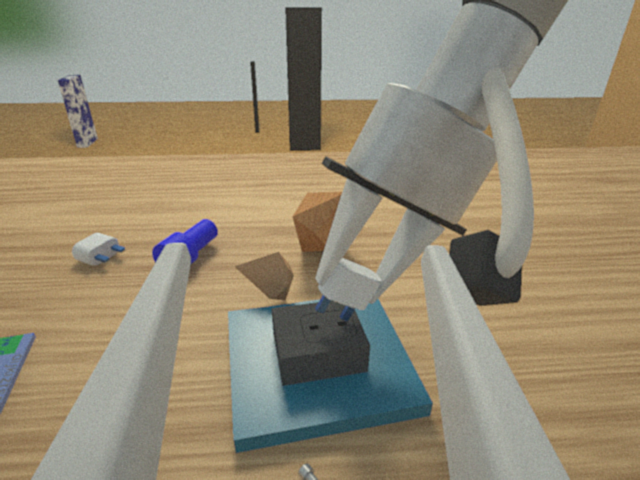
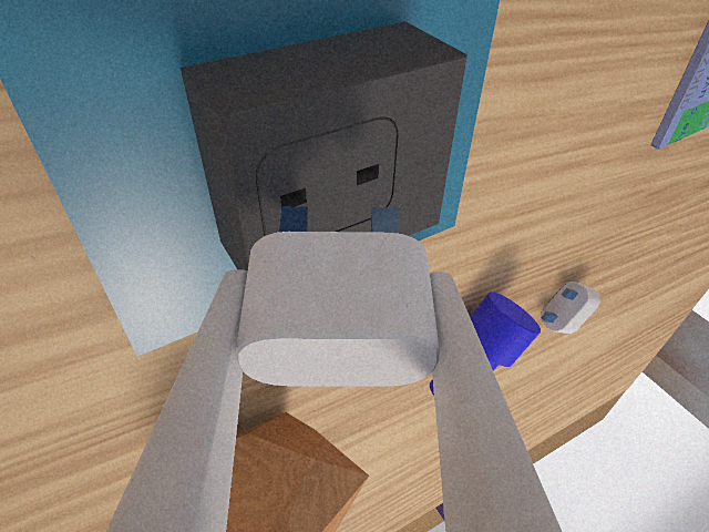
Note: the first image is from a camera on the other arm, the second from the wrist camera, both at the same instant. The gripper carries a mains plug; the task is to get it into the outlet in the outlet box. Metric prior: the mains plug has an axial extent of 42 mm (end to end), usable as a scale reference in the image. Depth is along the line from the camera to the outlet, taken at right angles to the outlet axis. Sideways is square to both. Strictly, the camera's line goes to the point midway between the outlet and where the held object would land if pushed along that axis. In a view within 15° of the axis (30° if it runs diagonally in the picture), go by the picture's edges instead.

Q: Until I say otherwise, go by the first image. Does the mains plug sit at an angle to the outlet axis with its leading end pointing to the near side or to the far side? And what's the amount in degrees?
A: near side, 16°
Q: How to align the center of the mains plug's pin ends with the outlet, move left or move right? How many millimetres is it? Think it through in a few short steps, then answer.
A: Leading end at (331, 315), outlet at (328, 325)
Gap along the axis ≈ 8.7 mm
Pushed straight in, it lands at (331, 324)
Its miss has a component of 3.0 px right
Scale that way ≈ 1.31 px/mm
Offset = 3.0 / 1.31 = 2.3 mm
=> left, 2.3 mm
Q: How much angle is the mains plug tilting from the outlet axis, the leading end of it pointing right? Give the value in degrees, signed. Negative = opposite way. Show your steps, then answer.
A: Leading end at (331, 315)
30 mm back along its center line: (350, 282)
If it were straight, that would be at (332, 283)
The difference has a component of 18.5 px right
At about 1.37 px/mm, that's 18.5 / 1.37 = 13.5 mm
Its back end leans asin(13.5 / 30) = 27° that way, so its leading end points left
=> -27
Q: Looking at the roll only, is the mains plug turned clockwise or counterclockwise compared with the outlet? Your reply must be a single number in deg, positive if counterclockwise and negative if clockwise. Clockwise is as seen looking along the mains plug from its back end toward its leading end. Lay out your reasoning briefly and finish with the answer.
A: Across its leading end, its midline runs from (315, 310) to (346, 320)
Matched to the outlet, that would run from (315, 309) to (346, 320)
So it's rolled about 1° counterclockwise
=> +1
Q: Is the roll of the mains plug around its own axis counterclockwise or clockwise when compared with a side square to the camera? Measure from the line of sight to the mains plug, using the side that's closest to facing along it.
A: counterclockwise
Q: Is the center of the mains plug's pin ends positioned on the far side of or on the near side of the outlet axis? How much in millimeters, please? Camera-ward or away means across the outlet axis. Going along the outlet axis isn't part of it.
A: far side, 1.7 mm
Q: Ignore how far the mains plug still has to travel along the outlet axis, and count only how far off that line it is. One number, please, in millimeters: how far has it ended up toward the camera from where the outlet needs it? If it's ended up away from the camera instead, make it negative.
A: -1.7 mm
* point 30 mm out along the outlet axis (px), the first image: (328, 294)
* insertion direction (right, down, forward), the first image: [-0.01, 0.86, 0.51]
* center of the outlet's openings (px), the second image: (331, 186)
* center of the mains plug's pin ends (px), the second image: (339, 211)
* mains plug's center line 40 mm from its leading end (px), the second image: (338, 355)
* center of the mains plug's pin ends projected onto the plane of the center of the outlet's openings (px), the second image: (323, 193)
